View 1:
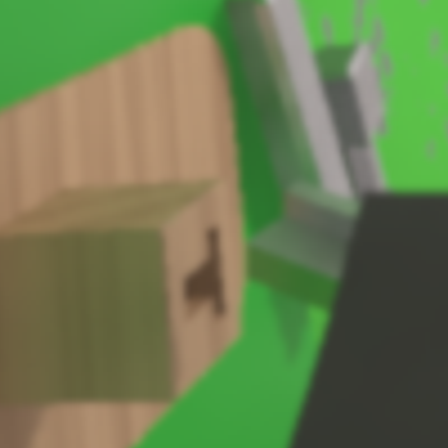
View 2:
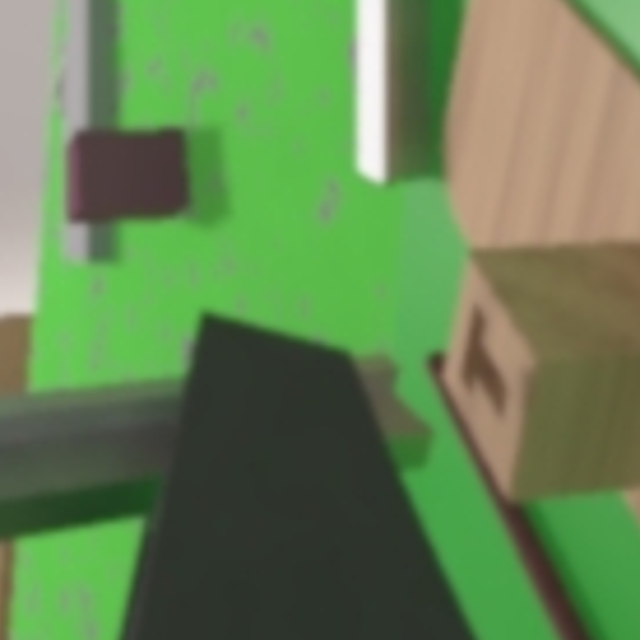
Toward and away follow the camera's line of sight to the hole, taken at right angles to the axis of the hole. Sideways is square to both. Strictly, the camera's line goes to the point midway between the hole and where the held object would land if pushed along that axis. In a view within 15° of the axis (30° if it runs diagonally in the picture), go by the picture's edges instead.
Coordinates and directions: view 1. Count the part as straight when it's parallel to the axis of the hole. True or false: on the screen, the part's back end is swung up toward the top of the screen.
False
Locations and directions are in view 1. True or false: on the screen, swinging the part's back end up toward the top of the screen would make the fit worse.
False
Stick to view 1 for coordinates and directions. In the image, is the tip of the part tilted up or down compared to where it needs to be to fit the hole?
up
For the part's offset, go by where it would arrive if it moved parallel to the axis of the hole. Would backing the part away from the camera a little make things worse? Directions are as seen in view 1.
No
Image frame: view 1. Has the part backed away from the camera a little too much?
No
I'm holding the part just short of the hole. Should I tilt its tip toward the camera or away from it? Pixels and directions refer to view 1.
Toward the camera.
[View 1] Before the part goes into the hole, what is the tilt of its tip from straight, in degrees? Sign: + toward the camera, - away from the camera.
-11.9°
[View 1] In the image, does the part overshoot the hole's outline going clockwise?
No.
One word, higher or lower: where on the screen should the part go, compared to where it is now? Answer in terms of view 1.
lower
